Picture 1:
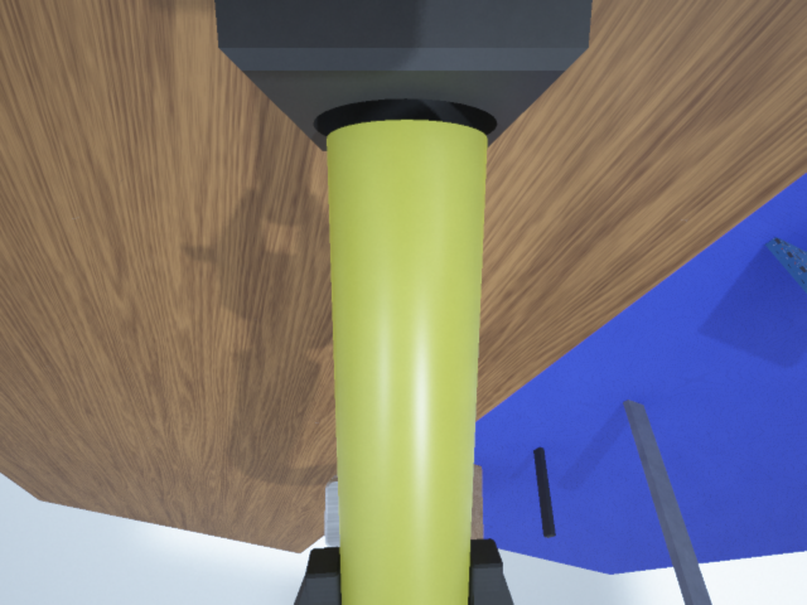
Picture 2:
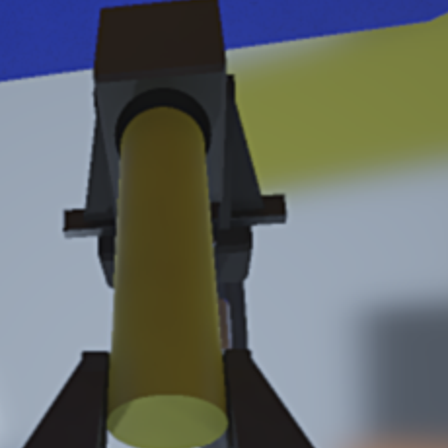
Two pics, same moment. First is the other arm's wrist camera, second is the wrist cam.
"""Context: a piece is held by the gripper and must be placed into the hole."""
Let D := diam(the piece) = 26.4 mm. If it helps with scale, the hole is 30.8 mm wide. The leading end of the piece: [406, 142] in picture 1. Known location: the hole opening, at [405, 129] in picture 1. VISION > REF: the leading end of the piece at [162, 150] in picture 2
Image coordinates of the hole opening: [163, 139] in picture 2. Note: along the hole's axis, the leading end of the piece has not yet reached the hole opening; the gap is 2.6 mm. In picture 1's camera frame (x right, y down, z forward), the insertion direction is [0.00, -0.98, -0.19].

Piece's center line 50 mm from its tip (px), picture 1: [405, 418]
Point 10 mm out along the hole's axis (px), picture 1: [405, 189]
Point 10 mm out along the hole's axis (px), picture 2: [163, 158]
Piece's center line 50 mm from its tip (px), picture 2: [164, 263]
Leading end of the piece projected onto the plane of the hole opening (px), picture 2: [162, 145]
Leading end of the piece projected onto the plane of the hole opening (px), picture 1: [406, 126]
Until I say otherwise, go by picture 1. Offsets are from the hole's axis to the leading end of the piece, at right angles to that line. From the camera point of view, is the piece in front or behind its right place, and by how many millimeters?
In front, 2.0 mm
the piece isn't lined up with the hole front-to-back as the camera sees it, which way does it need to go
back, away from the camera
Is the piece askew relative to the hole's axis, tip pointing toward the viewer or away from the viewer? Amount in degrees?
0°
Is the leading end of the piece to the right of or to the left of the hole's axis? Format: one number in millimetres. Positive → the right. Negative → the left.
0.3
